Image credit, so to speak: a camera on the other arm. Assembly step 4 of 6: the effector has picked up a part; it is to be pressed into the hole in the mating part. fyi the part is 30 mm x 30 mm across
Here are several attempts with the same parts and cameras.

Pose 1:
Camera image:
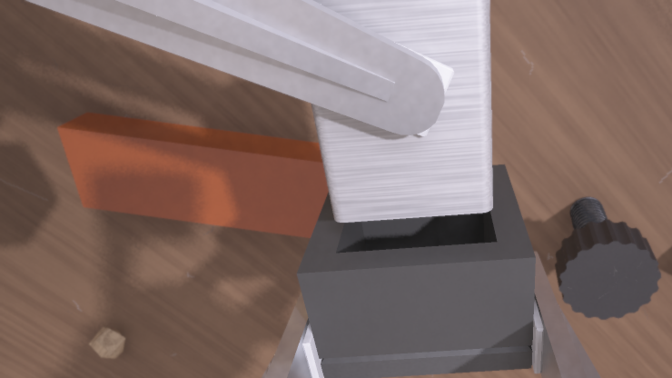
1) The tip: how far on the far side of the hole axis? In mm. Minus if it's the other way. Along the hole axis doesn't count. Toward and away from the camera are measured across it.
0

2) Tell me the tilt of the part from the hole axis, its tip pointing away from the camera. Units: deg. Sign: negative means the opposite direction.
0

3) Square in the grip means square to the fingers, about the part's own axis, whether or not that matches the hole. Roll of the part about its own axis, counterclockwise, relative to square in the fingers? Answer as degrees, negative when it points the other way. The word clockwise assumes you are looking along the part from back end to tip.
0

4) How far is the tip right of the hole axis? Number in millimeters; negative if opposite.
0

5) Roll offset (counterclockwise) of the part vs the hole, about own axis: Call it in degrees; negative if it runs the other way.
0

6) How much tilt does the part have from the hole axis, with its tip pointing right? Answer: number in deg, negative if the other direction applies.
0
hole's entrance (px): [417, 210]
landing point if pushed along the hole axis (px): [417, 210]
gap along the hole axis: 6 mm

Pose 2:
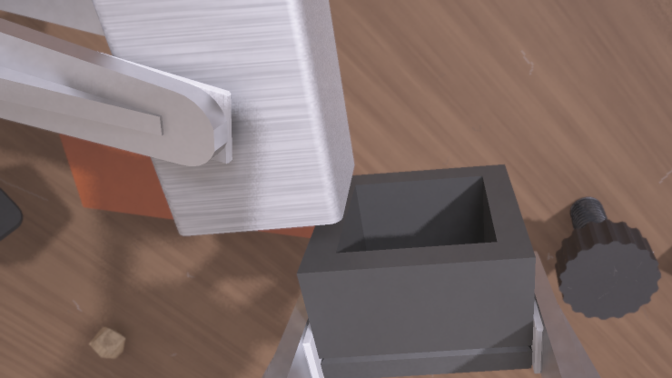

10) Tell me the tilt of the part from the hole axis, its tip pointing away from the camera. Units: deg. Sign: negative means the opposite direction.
0

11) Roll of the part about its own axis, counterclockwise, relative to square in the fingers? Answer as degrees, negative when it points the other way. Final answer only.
15

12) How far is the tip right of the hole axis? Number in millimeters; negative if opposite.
-28

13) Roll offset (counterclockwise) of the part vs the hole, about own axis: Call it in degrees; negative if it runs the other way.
2

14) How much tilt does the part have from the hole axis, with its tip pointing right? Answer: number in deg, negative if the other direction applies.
-1
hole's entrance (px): [417, 210]
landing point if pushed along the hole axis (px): [284, 225]
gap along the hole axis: 7 mm

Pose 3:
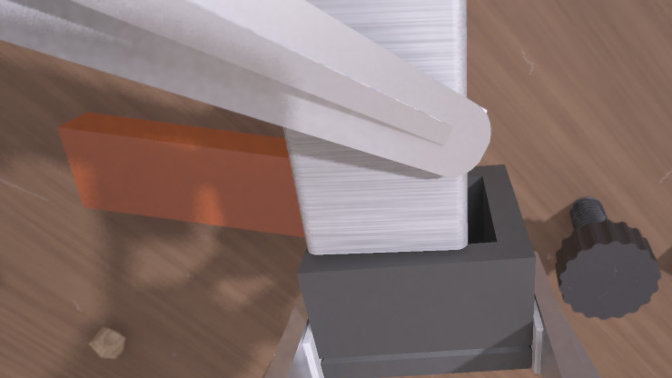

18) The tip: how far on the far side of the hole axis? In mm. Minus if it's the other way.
-3

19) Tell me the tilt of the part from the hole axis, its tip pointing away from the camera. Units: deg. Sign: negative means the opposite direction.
0

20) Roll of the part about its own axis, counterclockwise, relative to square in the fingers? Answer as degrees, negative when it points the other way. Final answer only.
-29

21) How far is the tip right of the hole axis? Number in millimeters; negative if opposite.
-5

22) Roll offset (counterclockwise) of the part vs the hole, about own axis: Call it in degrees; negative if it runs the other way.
0

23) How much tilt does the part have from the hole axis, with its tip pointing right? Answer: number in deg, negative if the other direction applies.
-2
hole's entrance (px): [417, 210]
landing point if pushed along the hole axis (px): [392, 219]
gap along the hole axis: 1 mm

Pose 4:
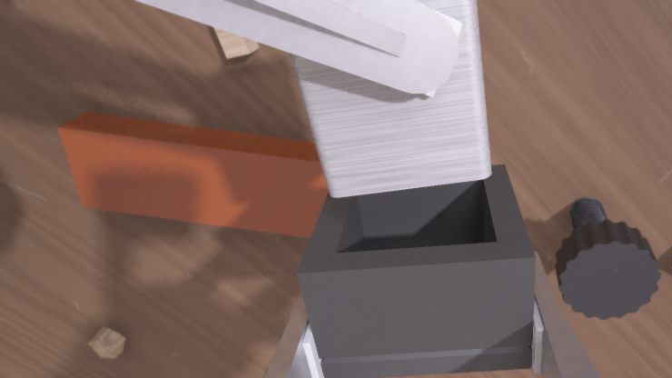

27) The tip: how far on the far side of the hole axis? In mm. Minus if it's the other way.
0

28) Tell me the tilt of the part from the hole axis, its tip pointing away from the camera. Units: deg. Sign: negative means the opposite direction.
1

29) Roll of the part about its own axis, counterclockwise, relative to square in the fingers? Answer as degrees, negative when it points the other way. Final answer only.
-11

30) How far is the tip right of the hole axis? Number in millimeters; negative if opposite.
0

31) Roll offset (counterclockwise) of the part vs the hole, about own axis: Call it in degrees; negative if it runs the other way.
-1

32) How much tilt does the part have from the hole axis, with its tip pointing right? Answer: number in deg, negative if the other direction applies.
4
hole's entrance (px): [417, 210]
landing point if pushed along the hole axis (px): [418, 209]
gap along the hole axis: 12 mm

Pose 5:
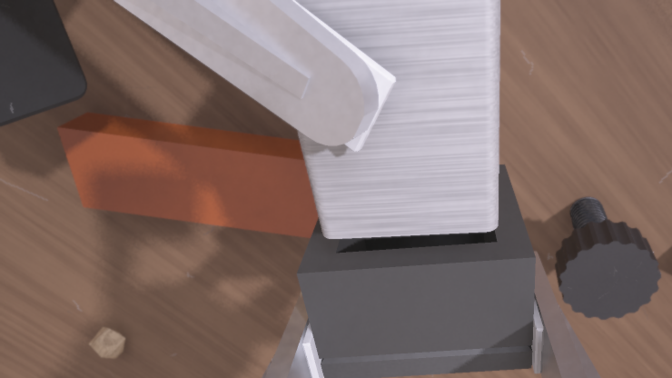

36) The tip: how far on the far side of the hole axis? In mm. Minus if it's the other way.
-10

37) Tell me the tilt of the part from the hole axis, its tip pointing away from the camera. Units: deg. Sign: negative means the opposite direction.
6

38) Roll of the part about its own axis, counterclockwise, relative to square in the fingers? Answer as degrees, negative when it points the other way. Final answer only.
22

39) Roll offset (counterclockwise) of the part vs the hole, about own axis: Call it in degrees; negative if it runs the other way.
-2
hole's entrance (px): [417, 210]
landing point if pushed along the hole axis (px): [417, 232]
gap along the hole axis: 9 mm

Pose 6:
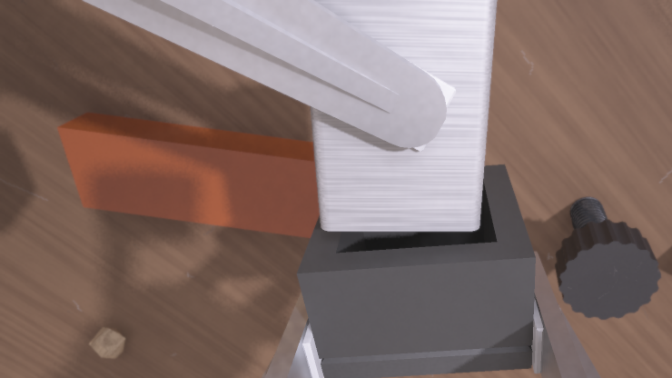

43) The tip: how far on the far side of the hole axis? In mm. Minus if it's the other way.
-1

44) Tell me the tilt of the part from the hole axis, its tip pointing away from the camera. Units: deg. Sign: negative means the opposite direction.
-3

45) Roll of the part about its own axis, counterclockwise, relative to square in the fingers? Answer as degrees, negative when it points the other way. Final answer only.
0

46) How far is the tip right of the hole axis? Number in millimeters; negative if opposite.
-3

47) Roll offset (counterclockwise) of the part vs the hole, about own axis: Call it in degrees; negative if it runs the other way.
3

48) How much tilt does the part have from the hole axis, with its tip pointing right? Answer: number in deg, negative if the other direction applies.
-6
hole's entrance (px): [417, 210]
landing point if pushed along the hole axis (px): [402, 213]
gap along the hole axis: 3 mm

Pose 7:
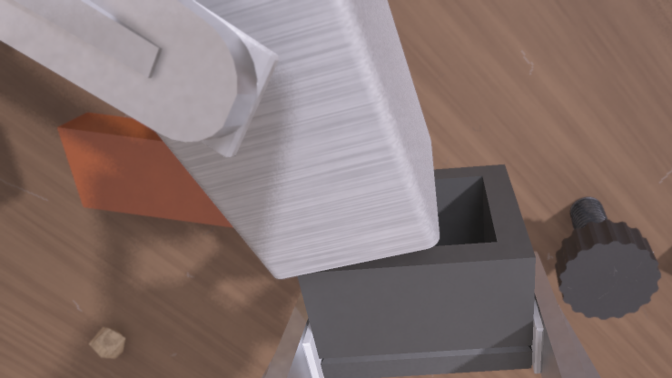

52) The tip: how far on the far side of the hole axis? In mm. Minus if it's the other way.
-11

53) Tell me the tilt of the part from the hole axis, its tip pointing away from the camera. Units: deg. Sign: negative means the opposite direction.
17

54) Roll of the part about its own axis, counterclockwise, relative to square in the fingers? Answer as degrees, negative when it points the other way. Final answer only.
6

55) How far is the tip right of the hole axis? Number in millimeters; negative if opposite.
-12

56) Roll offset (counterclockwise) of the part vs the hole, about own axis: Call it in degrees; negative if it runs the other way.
0

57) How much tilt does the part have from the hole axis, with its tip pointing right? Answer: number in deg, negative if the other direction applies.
12
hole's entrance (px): [417, 210]
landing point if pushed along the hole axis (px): [364, 243]
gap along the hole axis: 9 mm

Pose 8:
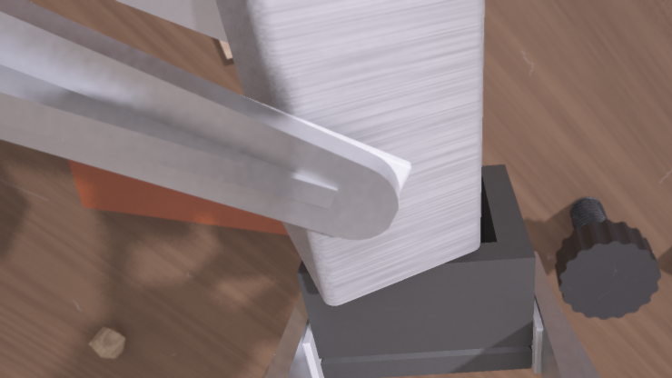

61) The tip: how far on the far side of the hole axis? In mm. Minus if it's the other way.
-12

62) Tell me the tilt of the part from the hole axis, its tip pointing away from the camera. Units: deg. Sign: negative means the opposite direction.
9

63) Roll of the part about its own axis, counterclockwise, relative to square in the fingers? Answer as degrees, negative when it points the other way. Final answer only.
28

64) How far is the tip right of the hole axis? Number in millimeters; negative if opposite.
-9

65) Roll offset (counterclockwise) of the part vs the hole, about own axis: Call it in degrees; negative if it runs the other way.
28

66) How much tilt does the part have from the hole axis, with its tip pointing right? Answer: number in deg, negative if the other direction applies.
-1
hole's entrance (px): [417, 210]
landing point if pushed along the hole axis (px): [378, 243]
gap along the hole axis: 3 mm
